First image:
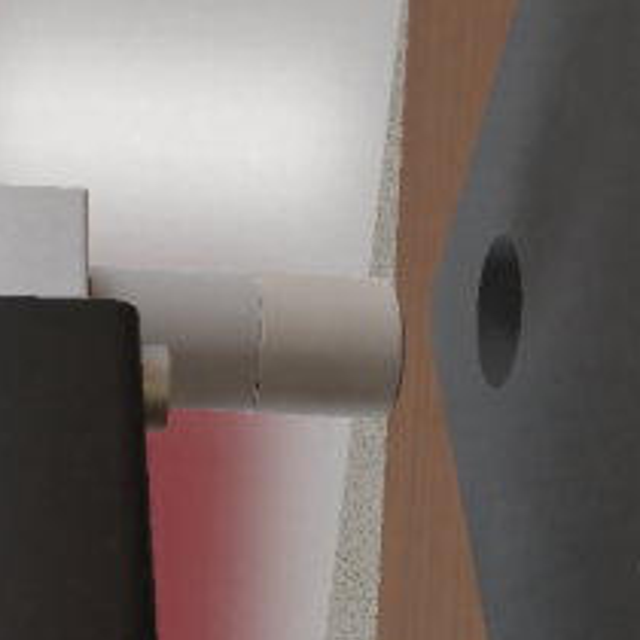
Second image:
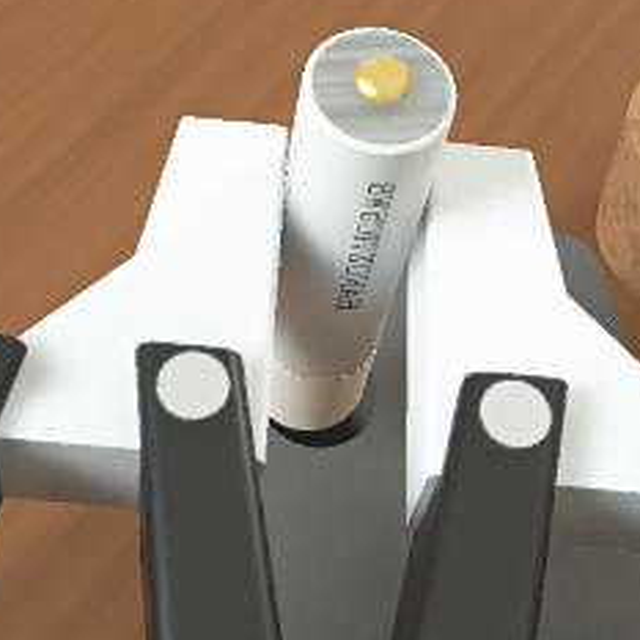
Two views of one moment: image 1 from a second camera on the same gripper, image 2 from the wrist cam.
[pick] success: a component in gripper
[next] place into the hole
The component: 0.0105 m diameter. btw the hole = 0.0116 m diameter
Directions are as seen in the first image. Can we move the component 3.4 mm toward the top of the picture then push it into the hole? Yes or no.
No. Tilt the component's tail end 2.2° to the far side, pivoting on its tip. Then make that move, and guide it straight in.
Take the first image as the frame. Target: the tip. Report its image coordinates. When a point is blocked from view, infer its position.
x=388, y=348
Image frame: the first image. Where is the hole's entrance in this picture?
x=498, y=311
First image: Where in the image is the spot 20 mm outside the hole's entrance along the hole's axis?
x=228, y=290
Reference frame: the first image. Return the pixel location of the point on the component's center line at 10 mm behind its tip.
x=253, y=341
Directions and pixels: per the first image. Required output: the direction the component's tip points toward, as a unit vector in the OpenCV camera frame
[1.00, 0.05, -0.03]
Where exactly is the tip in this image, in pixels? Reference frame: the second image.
x=305, y=377
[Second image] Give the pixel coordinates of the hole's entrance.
x=317, y=391
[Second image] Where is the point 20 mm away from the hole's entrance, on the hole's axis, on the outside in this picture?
x=341, y=279
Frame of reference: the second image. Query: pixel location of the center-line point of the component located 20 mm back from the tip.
x=334, y=265
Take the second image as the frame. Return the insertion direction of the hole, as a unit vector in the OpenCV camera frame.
[-0.10, 0.65, 0.75]
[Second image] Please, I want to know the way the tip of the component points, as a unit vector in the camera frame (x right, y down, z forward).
[-0.12, 0.61, 0.78]
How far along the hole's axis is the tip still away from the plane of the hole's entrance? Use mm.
7.9 mm
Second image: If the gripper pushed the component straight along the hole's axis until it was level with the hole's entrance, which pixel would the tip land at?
x=297, y=418
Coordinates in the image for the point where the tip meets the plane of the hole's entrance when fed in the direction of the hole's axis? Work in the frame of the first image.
x=496, y=357
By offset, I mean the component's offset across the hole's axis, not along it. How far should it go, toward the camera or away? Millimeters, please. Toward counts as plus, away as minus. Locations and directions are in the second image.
-3.1 mm
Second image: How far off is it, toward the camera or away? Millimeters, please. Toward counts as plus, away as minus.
+3.1 mm
